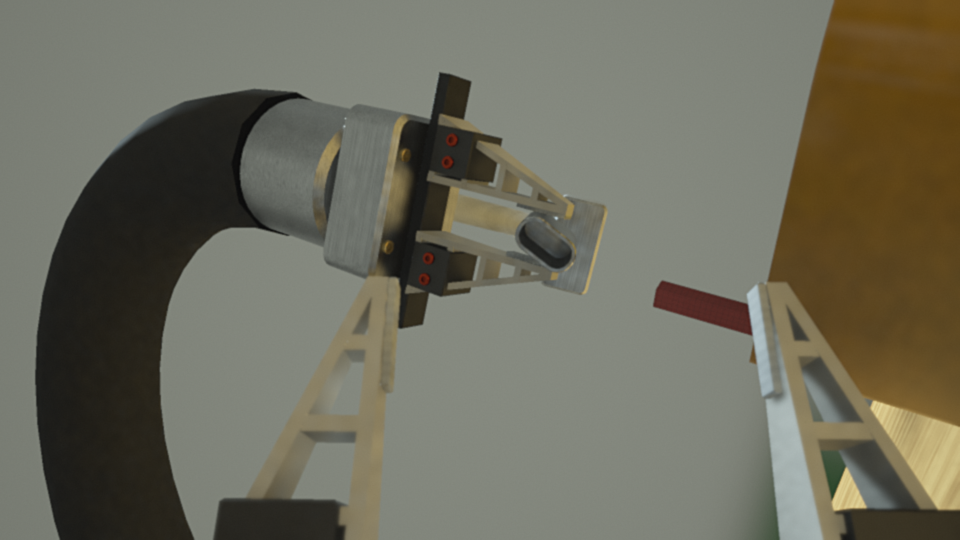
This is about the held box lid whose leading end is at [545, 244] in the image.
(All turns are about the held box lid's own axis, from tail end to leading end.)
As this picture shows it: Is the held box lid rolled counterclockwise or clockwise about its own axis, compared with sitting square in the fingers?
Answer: Clockwise
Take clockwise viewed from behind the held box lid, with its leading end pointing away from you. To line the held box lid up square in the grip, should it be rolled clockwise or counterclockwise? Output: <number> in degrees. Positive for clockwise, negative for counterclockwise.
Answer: 26
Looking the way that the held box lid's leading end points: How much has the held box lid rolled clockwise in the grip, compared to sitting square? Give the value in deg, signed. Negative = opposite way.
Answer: -26
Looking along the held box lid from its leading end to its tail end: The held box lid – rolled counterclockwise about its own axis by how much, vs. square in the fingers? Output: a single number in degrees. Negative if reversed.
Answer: -26
